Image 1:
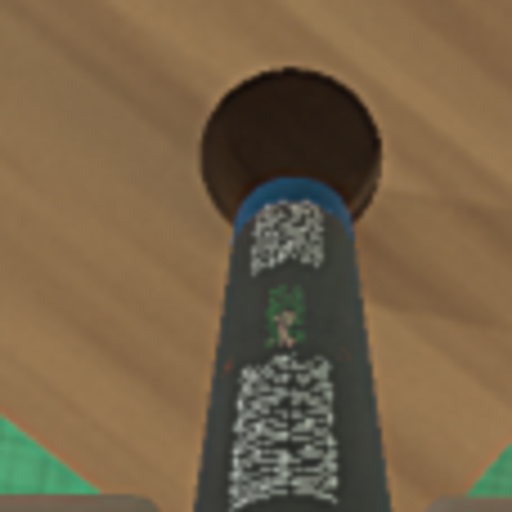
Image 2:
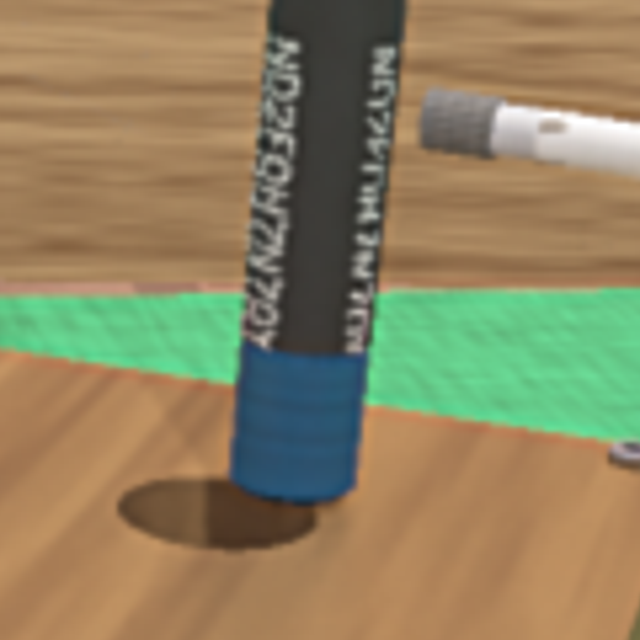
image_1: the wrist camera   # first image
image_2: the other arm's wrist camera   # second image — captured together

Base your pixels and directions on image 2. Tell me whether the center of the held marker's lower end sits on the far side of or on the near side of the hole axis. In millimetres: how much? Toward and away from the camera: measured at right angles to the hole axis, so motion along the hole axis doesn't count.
far side, 3.6 mm
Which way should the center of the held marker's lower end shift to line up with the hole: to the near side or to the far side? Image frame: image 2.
near side
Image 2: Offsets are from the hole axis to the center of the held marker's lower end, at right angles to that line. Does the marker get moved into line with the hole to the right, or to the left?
left
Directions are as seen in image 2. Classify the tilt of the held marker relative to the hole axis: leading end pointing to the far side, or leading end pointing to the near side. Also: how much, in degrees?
near side, 2.4°
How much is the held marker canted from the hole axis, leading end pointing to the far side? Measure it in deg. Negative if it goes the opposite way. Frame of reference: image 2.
-2.4
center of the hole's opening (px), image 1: (291, 158)
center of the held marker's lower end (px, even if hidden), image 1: (293, 233)
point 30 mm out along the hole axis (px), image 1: (279, 204)
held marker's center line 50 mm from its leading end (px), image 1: (293, 358)
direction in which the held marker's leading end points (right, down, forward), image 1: [-0.01, -0.15, 0.99]
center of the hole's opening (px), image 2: (217, 512)
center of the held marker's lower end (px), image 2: (291, 487)
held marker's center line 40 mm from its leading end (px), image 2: (333, 55)
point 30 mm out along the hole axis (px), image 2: (241, 194)
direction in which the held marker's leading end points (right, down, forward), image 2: [-0.07, 0.91, 0.41]
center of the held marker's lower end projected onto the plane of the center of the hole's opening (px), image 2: (289, 504)
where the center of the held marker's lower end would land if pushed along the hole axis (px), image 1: (293, 231)
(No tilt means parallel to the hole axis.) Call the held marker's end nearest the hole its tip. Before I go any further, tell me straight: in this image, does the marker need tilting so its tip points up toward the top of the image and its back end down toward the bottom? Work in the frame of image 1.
No
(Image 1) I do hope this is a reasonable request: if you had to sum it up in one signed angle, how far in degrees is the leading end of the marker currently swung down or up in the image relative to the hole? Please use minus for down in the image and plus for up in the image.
+1.5°
